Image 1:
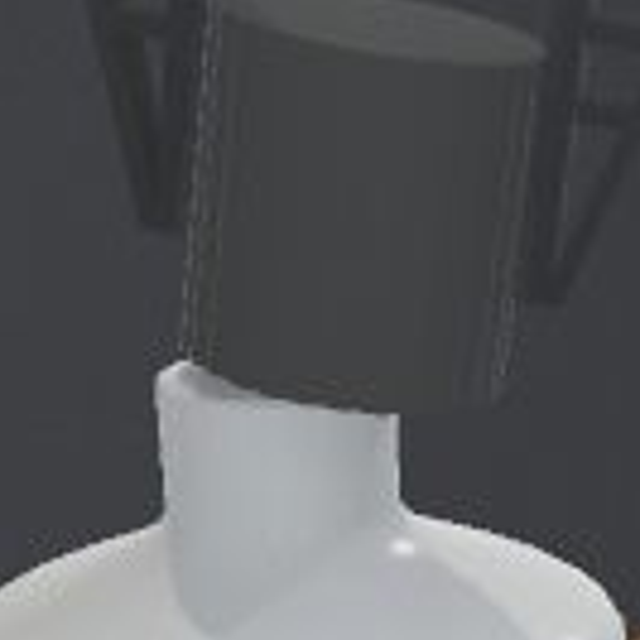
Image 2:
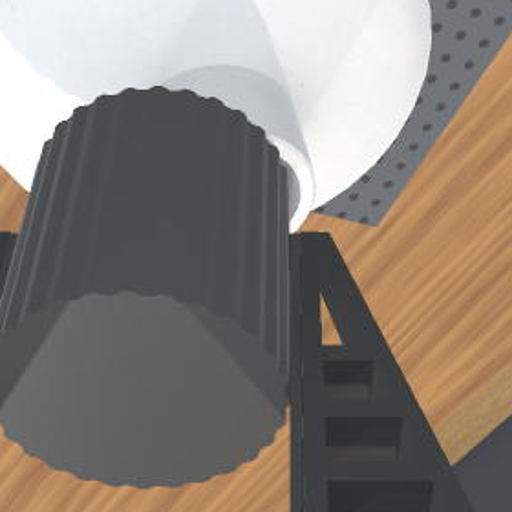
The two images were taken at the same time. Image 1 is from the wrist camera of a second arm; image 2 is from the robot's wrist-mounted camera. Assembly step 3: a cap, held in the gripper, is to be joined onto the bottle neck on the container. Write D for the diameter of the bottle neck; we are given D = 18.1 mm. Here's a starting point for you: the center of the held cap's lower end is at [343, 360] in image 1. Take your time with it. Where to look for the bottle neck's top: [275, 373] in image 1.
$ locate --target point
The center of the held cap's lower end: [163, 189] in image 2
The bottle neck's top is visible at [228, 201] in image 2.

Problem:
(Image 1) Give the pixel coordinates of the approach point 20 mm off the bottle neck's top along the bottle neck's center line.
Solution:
[258, 110]
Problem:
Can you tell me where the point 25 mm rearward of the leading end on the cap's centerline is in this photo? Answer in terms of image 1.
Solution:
[381, 27]
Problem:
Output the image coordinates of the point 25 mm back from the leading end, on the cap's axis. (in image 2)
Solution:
[137, 395]
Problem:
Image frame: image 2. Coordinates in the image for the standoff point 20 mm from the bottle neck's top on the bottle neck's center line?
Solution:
[258, 356]
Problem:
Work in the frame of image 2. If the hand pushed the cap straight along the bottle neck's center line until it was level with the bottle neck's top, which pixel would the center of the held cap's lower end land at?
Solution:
[161, 173]
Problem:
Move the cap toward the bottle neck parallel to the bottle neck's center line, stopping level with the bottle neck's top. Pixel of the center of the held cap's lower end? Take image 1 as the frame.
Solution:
[345, 389]
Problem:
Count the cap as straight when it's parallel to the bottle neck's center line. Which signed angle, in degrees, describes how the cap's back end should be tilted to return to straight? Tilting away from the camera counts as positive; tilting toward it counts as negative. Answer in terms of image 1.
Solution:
+5°
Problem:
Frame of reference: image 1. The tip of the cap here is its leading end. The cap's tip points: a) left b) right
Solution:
a
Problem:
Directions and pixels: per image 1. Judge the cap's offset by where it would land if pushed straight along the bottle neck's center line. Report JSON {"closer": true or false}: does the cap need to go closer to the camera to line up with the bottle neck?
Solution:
{"closer": false}
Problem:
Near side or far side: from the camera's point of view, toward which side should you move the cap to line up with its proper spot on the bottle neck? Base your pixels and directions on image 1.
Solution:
Far side
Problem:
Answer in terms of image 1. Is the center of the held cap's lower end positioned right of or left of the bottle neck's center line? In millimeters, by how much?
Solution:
Right, 5.2 mm
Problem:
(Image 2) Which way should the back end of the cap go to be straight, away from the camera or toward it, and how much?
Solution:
Away from the camera, 3 degrees.
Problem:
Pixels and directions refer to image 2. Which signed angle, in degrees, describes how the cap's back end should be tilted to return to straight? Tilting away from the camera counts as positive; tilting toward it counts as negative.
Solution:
+3°
